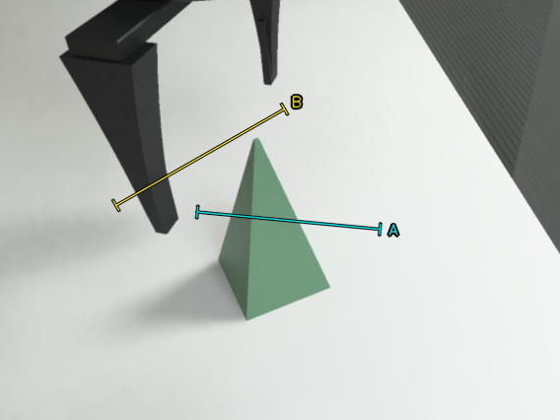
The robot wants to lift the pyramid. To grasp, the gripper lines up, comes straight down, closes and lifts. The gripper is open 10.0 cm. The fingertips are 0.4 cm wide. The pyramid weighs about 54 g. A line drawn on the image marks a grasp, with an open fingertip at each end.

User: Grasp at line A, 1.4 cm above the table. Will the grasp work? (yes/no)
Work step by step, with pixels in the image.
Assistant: Open fingertips: [197, 212] and [379, 229]
Way in: clear.
The fingers overlap it by 0.8 cm from their tips.
They only catch its edge, so the first finger pushes it aside.
Answer: no
